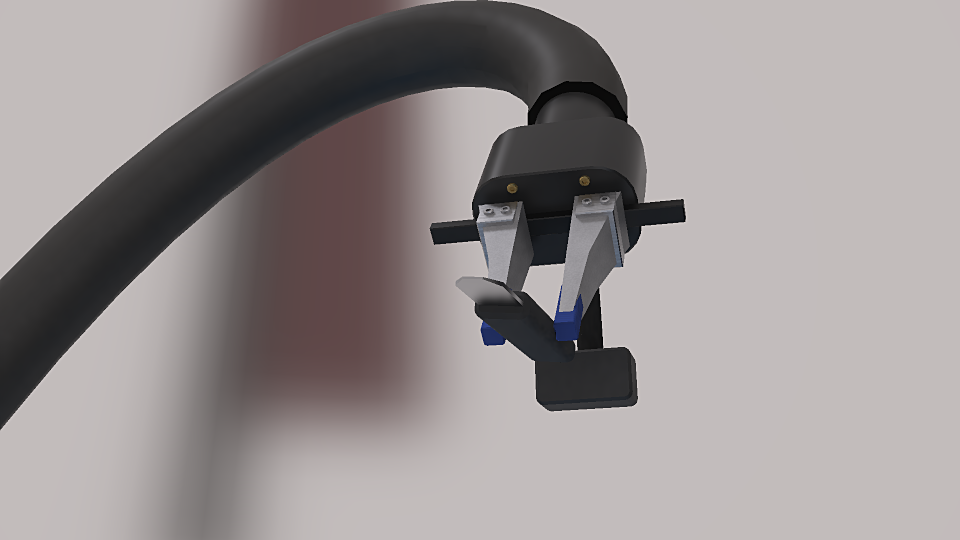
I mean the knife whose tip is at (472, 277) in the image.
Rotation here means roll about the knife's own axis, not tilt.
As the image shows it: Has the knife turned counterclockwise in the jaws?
No

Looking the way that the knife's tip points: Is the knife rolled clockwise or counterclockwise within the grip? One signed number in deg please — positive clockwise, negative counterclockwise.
-6

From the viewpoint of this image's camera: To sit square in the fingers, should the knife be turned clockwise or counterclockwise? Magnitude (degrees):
Counterclockwise, 6°

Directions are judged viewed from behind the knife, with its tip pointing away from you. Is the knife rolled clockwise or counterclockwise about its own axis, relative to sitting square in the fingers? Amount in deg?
Counterclockwise, 6°
